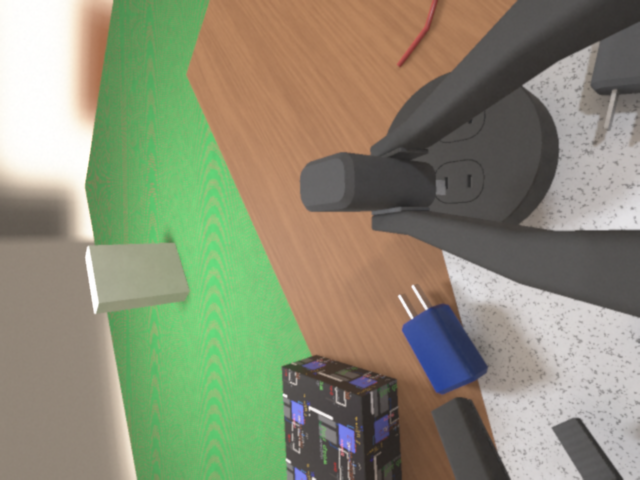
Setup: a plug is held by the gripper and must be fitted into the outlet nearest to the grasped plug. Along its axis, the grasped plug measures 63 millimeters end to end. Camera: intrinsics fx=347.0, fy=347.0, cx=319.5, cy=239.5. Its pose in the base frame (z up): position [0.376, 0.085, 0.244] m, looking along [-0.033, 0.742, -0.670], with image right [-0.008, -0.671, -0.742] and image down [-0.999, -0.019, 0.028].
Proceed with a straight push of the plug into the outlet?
Not yet. Swing the plug's back end 3° toward the top of the picture and 6° nearer to the camera, pivoting on its tip. Move the plug 0.5 cm toward the top of the picture and 0.7 cm further from the camera. Then push it straight in.
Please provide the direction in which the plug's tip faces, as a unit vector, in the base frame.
[0.03, -0.11, -0.99]
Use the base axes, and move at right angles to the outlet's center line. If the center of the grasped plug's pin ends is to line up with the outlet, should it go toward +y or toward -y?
+y
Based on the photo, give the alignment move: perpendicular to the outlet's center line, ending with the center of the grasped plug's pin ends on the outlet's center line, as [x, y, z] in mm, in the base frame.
[7.0, 5.6, 0.0]
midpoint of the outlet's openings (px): x=457, y=182
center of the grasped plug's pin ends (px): x=432, y=189
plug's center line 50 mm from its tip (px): x=348, y=185
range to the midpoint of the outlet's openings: 20.2 cm
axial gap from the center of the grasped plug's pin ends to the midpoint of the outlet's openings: 3.5 cm
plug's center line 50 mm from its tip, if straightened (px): x=359, y=179
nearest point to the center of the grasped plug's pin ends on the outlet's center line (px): x=421, y=175
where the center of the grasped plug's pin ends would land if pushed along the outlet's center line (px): x=467, y=194
